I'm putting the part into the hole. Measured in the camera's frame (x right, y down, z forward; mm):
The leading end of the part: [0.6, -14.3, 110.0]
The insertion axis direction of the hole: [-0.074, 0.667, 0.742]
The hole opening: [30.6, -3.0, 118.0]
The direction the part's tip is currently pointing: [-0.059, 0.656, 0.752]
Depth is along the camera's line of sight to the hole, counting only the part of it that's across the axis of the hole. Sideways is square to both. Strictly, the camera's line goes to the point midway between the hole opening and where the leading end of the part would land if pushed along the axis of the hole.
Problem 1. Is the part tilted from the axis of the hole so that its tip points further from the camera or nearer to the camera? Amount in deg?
Further, 1°

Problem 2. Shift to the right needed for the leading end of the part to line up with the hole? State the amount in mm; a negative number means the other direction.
+30.6

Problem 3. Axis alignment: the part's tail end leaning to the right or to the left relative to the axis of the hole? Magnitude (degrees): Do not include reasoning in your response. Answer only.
Left, 1°
